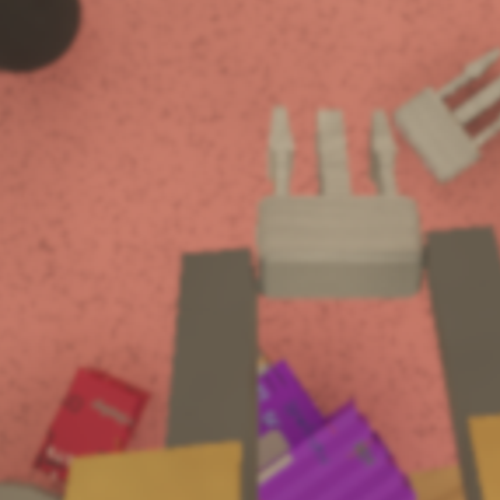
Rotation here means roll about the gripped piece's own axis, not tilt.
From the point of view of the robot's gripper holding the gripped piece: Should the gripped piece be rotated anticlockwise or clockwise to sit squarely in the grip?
anticlockwise
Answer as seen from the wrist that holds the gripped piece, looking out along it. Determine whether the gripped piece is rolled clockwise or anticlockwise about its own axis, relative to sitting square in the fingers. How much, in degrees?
clockwise, 8°
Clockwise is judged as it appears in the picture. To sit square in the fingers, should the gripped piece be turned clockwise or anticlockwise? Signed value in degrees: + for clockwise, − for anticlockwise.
-8
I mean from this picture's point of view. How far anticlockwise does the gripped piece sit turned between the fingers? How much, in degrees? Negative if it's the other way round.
-8
